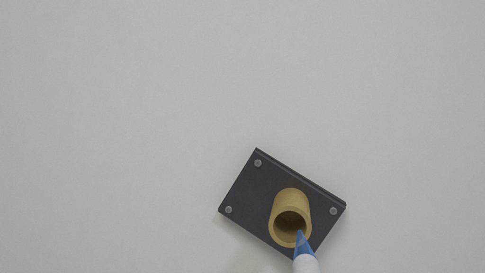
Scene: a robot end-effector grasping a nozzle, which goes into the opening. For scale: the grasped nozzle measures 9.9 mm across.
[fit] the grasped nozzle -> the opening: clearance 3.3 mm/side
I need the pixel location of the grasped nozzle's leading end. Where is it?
(299, 231)
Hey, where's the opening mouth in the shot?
(289, 226)
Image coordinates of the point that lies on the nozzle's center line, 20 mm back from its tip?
(302, 250)
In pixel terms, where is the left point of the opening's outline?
(273, 225)
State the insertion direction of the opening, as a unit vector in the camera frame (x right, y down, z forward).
[0.16, -0.09, 0.98]
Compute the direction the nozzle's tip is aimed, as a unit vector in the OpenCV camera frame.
[0.10, -0.12, 0.99]
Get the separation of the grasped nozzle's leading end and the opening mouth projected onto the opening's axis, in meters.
0.0054 m
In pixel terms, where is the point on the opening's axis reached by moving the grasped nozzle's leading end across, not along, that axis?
(289, 230)
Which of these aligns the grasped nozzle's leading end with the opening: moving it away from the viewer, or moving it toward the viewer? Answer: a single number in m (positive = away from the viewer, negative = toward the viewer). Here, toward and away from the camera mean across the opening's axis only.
0.0000
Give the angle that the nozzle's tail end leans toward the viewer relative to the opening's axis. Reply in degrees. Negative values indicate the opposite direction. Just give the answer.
-1
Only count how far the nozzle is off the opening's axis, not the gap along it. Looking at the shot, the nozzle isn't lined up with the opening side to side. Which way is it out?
Right
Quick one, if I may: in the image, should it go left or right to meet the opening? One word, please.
left
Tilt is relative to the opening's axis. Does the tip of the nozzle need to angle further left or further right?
Further right
